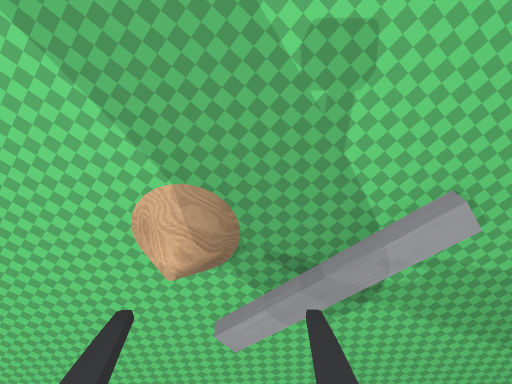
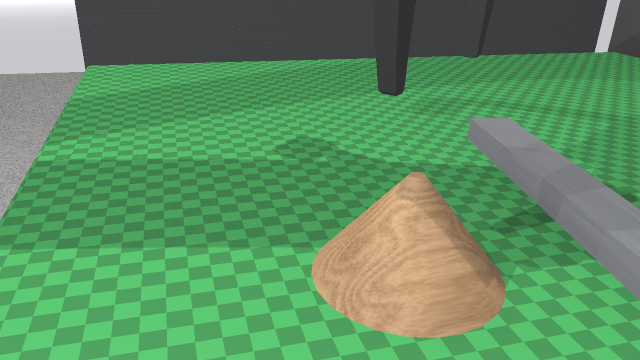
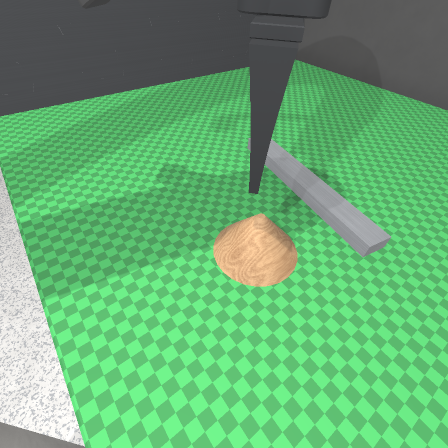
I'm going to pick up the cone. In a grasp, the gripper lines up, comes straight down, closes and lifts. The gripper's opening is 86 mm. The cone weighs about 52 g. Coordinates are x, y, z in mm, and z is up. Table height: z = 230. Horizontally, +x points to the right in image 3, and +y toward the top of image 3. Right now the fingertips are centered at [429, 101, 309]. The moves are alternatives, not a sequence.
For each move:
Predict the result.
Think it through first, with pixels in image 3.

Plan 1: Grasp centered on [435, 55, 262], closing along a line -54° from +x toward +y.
Open fingertips: [234, 208] and [302, 270]
Their height above the table: 32 mm
Way in: clear.
The fingers overlap it by 14 mm from their tips.
They meet a corner or a slope.
That's too steep for friction to hold.
Answer: It slips out of the fingers as they lift.

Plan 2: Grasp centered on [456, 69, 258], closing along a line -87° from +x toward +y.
Open fingertips: [277, 197] and [297, 266]
Their height above the table: 28 mm
Way in: clear.
Between the pads: nothing. They close 4 mm to the side of it.
Answer: The fingers miss it, and close on air.
